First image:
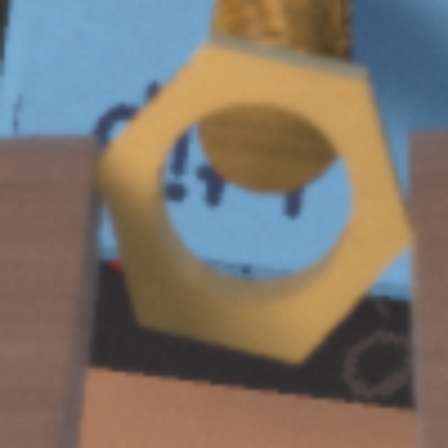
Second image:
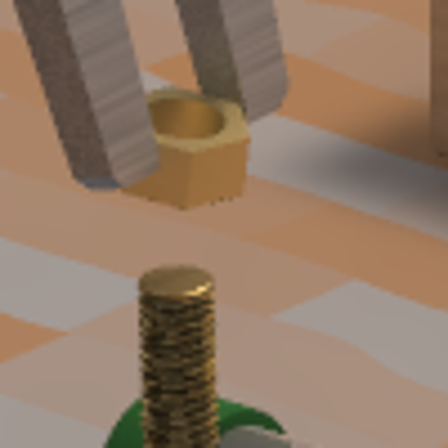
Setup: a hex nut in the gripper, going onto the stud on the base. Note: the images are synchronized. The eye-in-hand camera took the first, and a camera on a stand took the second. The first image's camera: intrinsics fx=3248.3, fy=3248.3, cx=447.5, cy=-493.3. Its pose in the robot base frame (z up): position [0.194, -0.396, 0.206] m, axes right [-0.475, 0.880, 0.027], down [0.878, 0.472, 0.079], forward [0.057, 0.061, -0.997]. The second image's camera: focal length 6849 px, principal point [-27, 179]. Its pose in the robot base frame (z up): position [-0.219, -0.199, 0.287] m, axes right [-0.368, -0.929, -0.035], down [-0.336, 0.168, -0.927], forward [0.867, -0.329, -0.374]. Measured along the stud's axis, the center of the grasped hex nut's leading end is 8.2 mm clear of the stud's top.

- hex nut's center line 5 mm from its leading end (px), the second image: [182, 120]
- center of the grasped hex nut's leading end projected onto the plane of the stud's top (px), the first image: [266, 121]
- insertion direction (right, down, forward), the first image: [-0.03, -0.08, 1.00]
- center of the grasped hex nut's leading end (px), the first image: [259, 183]
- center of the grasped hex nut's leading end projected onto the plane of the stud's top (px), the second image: [177, 278]
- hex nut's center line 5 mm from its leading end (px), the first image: [252, 202]
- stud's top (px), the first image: [271, 121]

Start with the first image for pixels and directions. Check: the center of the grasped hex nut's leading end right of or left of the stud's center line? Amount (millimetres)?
left, 0.2 mm

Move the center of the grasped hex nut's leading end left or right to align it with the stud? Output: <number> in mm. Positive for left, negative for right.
-0.2
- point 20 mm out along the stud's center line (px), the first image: [254, 290]
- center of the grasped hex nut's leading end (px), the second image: [175, 178]

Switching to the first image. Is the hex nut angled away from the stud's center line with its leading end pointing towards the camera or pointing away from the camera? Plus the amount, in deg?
away, 9°
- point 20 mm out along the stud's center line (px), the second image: [169, 33]
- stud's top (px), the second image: [176, 279]
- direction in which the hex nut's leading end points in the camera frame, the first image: [-0.01, 0.07, 1.00]
